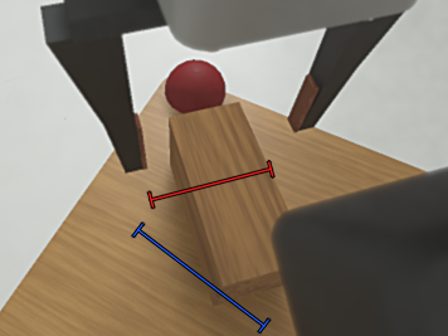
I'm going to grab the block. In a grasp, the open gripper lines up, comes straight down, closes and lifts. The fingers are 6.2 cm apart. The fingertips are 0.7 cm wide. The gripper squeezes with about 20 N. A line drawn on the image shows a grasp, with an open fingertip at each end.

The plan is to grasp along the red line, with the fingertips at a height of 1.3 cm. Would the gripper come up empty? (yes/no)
no
